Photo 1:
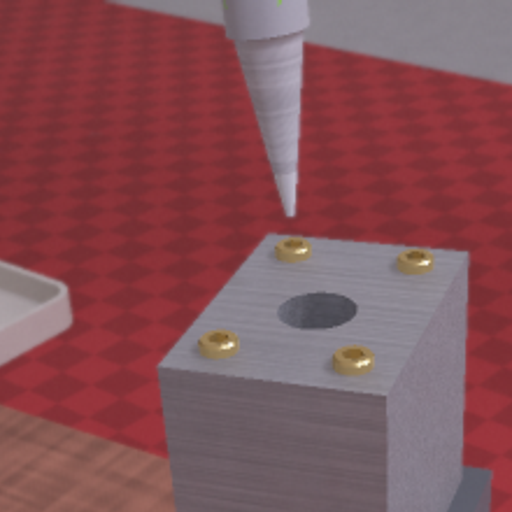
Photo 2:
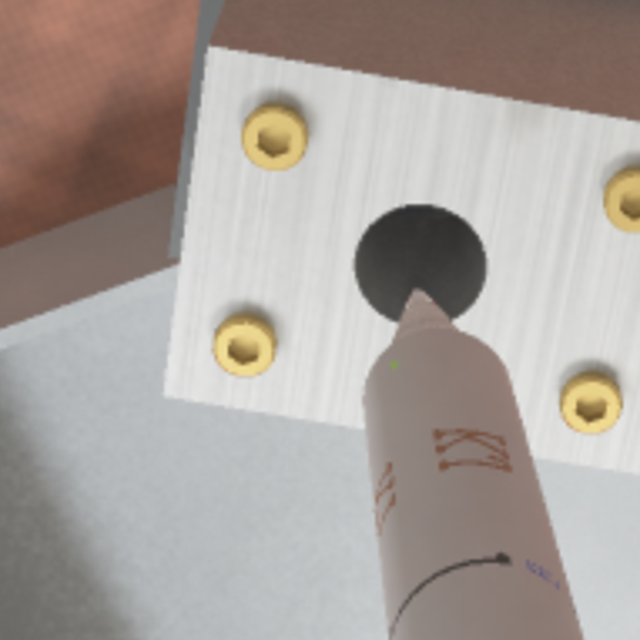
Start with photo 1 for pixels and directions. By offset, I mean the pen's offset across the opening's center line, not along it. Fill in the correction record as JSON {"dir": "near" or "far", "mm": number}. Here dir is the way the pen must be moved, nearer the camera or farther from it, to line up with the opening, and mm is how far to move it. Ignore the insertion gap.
{"dir": "near", "mm": 1}
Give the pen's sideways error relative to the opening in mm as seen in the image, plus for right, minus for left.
-3 mm
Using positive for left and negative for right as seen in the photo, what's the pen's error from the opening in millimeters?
+3 mm
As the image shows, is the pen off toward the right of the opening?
No
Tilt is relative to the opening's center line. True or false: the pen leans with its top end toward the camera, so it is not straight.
False
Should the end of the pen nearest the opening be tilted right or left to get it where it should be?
left
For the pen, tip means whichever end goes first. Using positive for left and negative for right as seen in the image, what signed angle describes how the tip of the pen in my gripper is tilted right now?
-4°
